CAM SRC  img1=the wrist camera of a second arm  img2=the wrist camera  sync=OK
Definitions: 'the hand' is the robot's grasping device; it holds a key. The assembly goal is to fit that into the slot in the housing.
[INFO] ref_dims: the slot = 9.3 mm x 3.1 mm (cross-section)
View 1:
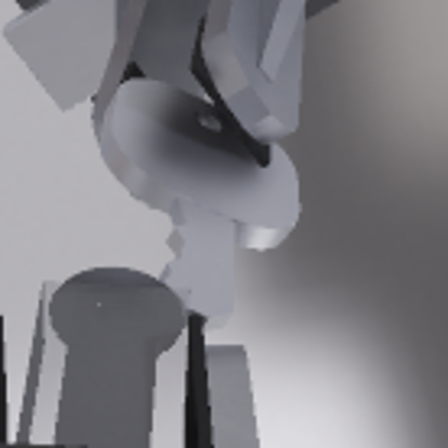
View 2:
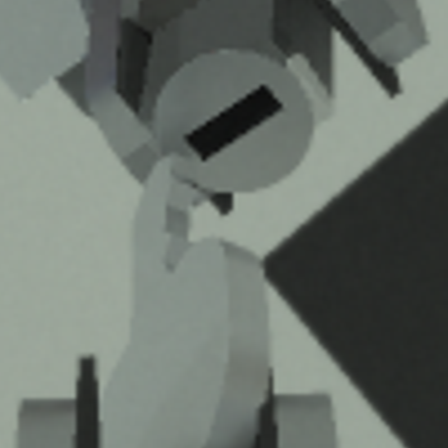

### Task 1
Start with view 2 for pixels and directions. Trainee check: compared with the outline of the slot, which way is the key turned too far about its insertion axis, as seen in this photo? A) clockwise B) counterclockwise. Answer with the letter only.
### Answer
B
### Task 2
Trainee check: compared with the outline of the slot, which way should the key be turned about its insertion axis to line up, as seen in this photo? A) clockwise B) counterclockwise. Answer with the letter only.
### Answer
A
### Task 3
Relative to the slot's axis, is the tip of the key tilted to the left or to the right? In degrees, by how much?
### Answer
left, 5°
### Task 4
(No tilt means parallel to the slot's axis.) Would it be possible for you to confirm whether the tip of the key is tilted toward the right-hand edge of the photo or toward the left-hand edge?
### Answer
It is tilted toward the left-hand edge.
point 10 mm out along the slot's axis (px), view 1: (122, 255)
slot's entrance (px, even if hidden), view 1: (116, 316)
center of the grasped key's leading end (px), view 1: (193, 320)
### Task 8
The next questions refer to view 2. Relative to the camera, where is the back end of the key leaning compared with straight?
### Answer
Away from the camera
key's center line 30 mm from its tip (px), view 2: (167, 387)
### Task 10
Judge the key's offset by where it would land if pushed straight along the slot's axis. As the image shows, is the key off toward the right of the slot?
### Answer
No
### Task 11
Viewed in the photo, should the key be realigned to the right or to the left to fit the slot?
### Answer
Right
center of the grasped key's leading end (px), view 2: (163, 174)
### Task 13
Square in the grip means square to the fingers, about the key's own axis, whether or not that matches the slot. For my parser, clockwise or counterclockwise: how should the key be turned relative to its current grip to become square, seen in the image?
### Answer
counterclockwise
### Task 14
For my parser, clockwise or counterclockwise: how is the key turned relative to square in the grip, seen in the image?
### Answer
clockwise
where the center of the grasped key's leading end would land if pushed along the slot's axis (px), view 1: (193, 323)
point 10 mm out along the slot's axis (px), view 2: (229, 173)
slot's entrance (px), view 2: (233, 122)
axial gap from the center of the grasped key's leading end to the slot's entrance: 0.4 mm
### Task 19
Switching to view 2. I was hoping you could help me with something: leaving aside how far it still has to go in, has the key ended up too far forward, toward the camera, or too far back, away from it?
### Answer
back
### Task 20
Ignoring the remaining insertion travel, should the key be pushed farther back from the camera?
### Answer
No.
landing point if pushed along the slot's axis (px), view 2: (164, 172)
